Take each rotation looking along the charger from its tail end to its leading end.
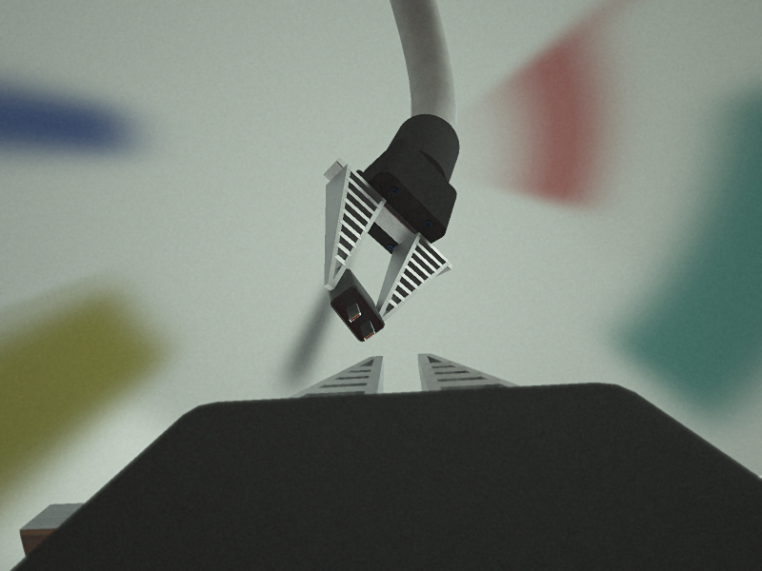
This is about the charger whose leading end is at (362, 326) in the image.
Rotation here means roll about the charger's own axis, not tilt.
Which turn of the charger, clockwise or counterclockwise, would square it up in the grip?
clockwise
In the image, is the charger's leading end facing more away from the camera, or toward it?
toward
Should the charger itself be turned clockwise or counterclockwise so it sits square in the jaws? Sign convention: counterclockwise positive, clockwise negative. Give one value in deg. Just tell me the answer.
-13
